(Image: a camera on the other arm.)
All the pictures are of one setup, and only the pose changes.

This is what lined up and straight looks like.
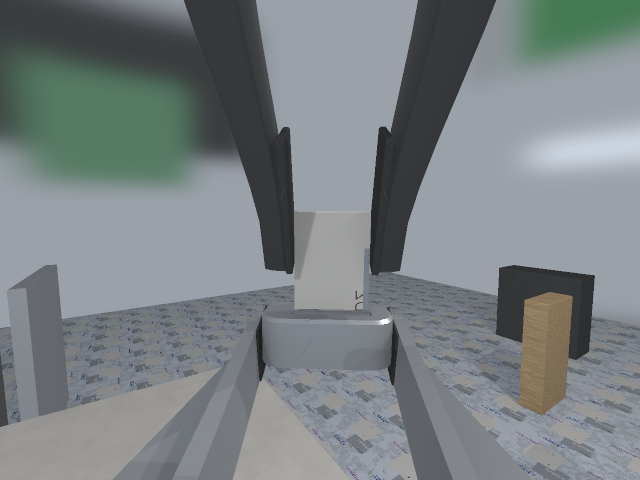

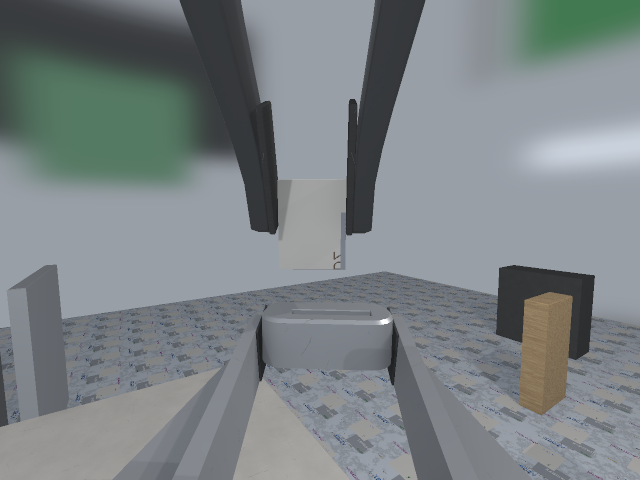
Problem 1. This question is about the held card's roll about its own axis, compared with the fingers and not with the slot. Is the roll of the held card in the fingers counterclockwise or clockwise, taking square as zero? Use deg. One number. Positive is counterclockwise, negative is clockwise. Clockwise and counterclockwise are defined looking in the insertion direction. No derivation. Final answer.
2.1

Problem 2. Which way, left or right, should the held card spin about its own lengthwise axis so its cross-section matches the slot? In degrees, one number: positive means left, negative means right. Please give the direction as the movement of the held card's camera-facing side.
0.1

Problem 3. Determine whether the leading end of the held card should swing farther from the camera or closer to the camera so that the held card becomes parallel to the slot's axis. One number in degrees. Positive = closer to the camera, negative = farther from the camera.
0.3

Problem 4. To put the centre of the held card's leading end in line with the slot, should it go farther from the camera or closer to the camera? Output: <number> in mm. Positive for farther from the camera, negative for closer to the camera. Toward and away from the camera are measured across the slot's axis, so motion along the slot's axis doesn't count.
-12

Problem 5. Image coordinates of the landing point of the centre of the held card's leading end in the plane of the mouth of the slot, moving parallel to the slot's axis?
(312, 299)

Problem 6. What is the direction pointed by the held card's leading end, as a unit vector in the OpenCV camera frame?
[0.00, 0.99, 0.15]
